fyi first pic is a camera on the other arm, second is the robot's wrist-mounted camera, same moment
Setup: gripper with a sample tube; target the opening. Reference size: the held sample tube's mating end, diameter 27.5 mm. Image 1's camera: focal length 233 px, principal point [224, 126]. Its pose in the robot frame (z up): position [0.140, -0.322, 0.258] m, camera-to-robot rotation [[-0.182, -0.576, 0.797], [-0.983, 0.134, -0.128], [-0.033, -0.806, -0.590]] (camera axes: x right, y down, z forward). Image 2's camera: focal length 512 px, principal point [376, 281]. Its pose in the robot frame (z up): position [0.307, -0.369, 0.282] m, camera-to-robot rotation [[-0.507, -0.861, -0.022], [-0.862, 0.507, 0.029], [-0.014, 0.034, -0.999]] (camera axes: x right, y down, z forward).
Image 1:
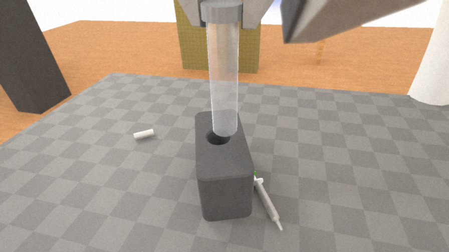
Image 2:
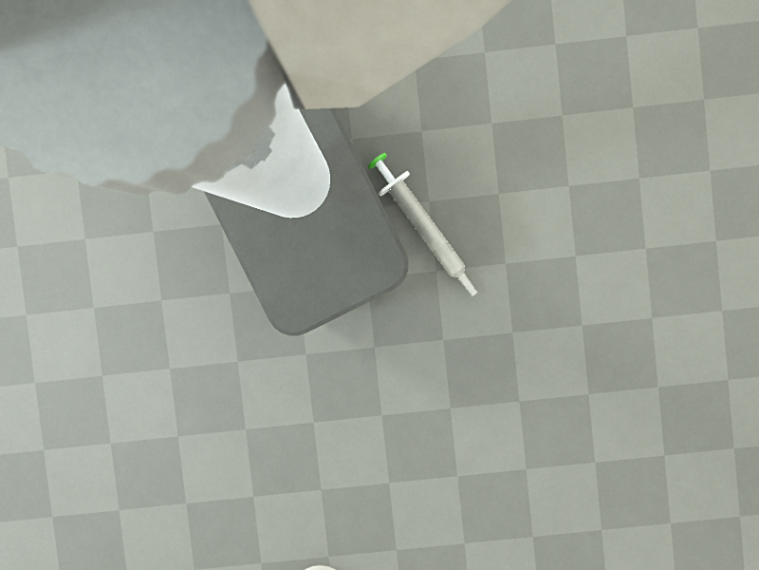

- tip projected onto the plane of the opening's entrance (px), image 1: [225, 143]
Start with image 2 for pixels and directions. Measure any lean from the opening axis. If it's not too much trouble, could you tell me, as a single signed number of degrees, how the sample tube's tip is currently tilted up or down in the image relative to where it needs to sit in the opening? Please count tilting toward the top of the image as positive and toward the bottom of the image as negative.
+2°
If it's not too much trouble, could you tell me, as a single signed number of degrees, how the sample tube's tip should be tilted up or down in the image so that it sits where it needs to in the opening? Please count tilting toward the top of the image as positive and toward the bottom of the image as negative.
-2°
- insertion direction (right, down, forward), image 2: [0.01, -0.03, 1.00]
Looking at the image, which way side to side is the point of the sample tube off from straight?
Left
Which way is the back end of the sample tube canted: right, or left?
It's canted right.
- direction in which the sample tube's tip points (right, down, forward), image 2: [-0.01, -0.07, 1.00]
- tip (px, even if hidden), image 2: [292, 179]
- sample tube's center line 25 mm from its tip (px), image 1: [224, 111]
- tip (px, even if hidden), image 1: [225, 129]
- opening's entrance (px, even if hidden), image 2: [269, 161]
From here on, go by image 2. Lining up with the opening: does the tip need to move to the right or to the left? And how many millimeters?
13 mm left
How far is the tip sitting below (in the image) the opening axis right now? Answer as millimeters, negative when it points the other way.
11
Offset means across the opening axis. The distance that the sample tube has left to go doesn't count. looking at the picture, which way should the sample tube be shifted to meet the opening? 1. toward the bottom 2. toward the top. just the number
2
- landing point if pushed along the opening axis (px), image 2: [301, 188]
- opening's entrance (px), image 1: [218, 136]
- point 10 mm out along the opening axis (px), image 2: [263, 156]
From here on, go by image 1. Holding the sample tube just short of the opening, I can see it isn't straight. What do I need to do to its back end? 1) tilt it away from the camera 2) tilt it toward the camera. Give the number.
1
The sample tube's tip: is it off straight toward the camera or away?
Away, by 3°.
